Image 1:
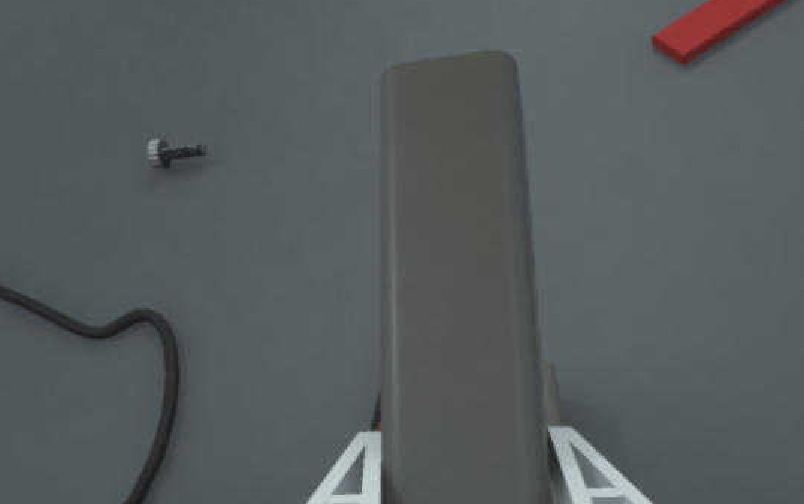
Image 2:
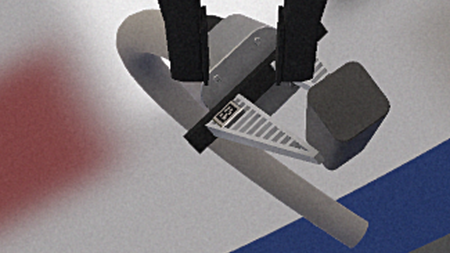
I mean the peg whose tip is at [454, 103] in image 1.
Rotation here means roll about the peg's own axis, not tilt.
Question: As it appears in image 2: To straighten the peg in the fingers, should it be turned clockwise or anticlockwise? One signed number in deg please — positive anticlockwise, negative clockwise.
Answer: 10
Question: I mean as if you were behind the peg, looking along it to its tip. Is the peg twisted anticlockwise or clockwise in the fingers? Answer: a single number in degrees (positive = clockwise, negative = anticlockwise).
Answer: -10
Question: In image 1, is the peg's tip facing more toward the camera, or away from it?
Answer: away
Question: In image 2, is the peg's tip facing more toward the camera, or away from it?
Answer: toward
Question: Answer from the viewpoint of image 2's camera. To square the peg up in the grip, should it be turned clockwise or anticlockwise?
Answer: anticlockwise
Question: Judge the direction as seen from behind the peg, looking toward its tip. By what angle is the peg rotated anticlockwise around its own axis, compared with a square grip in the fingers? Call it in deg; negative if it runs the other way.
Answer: 10
